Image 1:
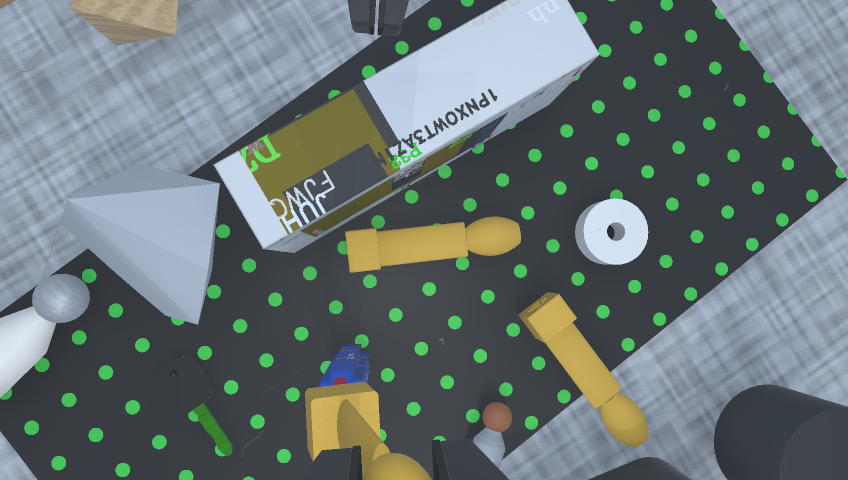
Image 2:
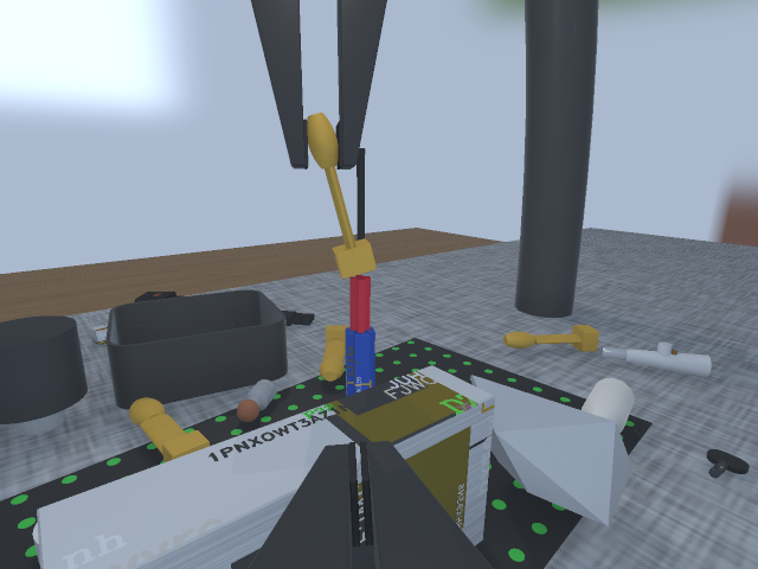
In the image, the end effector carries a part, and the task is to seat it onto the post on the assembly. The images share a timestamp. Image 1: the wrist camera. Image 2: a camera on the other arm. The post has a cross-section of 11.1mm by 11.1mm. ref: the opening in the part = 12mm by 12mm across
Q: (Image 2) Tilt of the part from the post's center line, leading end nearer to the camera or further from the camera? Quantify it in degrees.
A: further, 1 degree

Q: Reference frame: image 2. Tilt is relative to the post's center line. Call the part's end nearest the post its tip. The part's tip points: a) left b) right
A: b

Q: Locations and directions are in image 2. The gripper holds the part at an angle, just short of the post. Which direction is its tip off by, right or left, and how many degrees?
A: Right, 15 degrees

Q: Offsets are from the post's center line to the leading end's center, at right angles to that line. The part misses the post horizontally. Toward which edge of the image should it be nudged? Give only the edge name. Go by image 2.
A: right

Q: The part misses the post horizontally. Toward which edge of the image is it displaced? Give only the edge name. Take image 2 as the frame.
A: left
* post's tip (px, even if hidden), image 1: (334, 414)
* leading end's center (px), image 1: (338, 416)
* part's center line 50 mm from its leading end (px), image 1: (375, 471)
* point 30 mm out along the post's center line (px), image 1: (323, 442)
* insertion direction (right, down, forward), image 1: [-0.06, 0.04, 1.00]
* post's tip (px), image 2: (360, 277)
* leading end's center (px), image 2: (357, 270)
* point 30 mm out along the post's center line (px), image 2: (360, 223)
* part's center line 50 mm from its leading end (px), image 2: (333, 180)
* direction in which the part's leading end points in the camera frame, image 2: [0.24, 0.93, 0.28]
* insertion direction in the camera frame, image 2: [-0.01, 0.97, 0.26]
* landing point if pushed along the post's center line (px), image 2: (357, 277)
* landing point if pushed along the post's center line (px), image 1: (339, 413)
